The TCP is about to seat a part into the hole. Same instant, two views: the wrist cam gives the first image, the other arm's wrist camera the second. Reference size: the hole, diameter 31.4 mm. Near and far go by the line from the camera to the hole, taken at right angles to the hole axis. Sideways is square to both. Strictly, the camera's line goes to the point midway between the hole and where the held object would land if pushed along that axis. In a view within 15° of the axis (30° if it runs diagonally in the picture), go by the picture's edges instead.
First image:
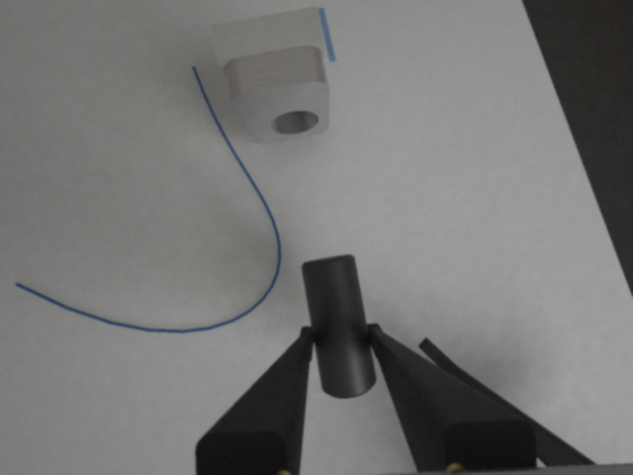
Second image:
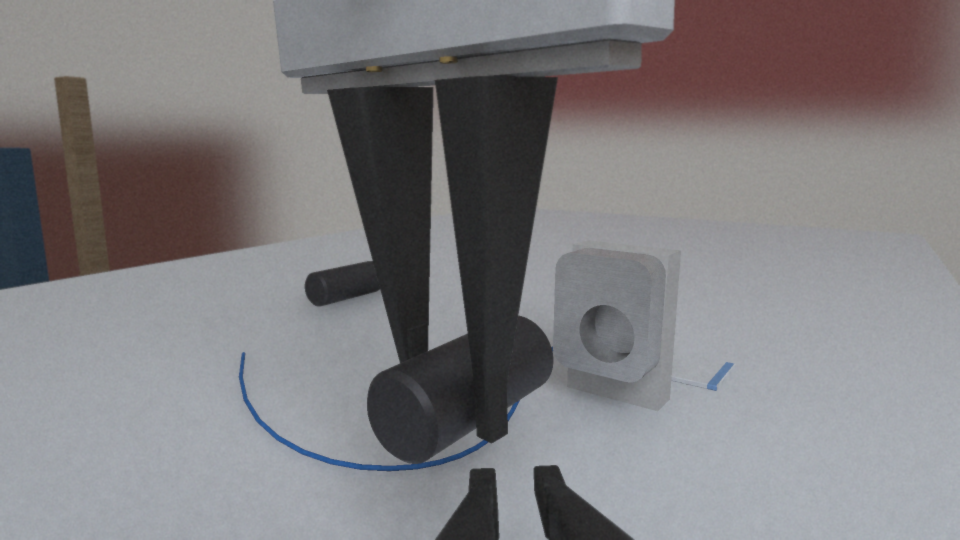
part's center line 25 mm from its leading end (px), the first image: (335, 302)
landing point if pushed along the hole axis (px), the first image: (299, 109)
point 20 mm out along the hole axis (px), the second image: (589, 343)
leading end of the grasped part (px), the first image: (327, 258)
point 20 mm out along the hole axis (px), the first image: (300, 152)
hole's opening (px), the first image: (294, 123)
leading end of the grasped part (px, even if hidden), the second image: (522, 351)
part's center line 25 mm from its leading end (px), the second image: (485, 371)
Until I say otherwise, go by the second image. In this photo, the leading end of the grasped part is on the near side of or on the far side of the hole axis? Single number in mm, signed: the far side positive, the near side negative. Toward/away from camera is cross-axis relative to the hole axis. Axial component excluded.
-13.3
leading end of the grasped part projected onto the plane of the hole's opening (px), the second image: (615, 304)
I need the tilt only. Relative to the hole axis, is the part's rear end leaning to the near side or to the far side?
far side
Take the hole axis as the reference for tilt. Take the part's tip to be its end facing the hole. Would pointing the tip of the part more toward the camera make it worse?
Yes
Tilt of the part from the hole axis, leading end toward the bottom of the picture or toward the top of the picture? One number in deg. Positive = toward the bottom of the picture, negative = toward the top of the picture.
-1
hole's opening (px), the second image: (606, 334)
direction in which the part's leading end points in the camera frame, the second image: [0.60, -0.19, 0.78]
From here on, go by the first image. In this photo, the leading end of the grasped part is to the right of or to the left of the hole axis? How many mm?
4.2 mm right
